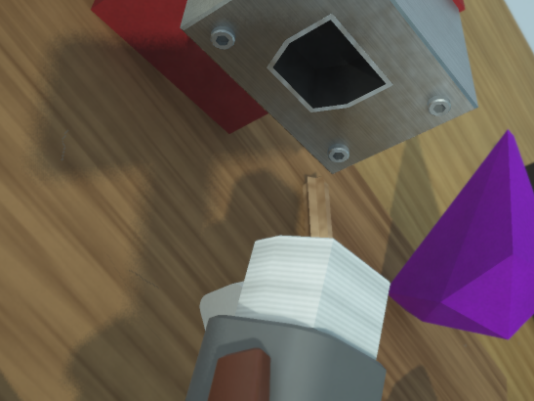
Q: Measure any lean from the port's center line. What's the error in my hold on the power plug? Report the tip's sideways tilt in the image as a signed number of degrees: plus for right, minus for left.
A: 11°
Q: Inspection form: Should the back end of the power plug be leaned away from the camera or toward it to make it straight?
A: The back end should be leaned 20° toward the camera.
